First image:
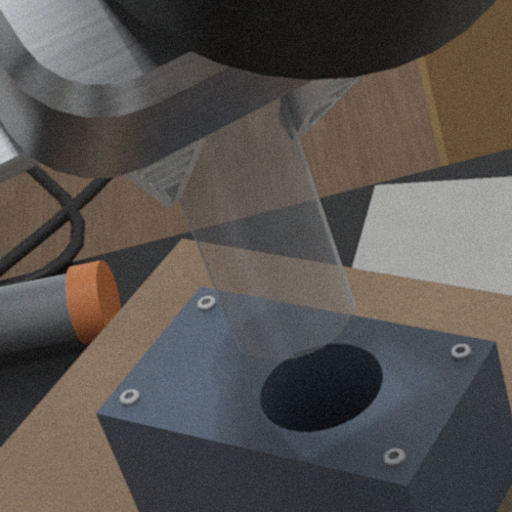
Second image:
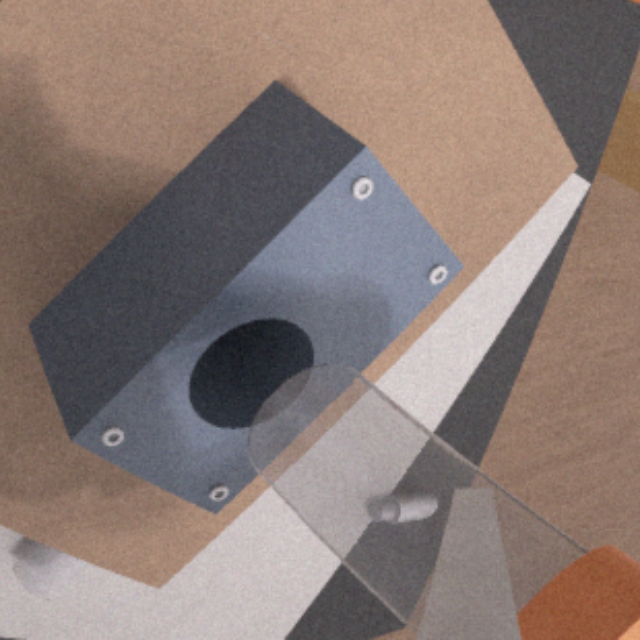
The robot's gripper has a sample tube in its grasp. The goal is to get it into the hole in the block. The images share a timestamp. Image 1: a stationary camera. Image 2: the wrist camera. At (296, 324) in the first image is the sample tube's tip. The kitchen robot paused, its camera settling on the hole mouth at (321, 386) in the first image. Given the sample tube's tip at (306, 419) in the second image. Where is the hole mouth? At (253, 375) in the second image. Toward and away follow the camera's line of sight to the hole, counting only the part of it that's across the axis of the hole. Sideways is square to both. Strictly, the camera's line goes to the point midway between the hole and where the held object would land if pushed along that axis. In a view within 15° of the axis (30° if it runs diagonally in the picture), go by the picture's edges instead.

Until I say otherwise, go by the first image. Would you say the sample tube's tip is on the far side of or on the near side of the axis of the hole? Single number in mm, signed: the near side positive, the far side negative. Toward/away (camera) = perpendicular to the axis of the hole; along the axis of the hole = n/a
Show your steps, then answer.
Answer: The first image: leading end at (296, 324), hole at (321, 386)
The second image: leading end at (306, 419), hole at (253, 375)
Let g be the gap along the axis, d the offset away from the first image's camera, and s the offset to the right in the first image
s ≈ -1.1 mm
In the first image it looks 13.6 mm out along the axis: 0.75 g + 0.66 d = 13.6
In the second image it looks 2.9 mm across the axis (right is positive): 0.82 d - 0.58 s = 2.9
Solving: g = 15.7 mm, d = 2.8 mm
=> -2.8
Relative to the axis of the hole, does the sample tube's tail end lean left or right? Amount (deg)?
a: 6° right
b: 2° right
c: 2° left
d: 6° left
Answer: c
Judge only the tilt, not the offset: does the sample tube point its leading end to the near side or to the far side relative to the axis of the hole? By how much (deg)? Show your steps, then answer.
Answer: If it were straight, the sample tube would be seen about 51° from end-on
It's seen about 57° from end-on
Its tail end leans 57 - 51 = 6° to the far side, so its leading end points to the near side
=> near side, 6°
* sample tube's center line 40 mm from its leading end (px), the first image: (235, 160)
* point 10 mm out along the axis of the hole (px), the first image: (310, 351)
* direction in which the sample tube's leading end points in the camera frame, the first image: [0.23, 0.82, 0.52]
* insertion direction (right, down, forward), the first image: [0.16, 0.78, 0.60]
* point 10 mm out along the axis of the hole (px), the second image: (277, 407)
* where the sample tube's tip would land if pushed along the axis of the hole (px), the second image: (266, 369)
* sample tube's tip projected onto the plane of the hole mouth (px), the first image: (313, 379)
